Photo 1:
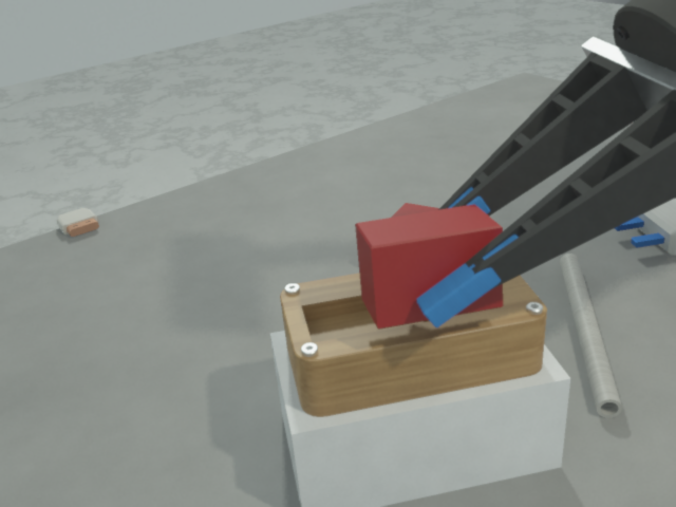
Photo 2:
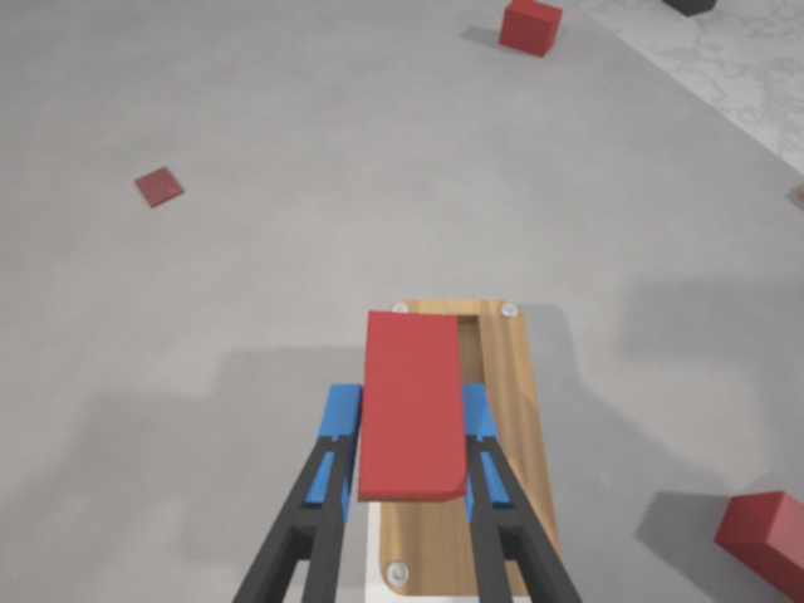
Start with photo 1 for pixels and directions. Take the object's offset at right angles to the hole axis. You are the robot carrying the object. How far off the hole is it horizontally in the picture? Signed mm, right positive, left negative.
+23.7 mm
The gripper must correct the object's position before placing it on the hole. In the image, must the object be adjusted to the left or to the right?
To the left
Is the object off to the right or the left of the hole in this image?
The right
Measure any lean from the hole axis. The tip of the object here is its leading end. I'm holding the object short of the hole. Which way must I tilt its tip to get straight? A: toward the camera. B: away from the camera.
B
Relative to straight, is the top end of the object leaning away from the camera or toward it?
It leans 7 degrees away from the camera.
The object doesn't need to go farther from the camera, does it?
Yes, it does.
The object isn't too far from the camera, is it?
No, it isn't.
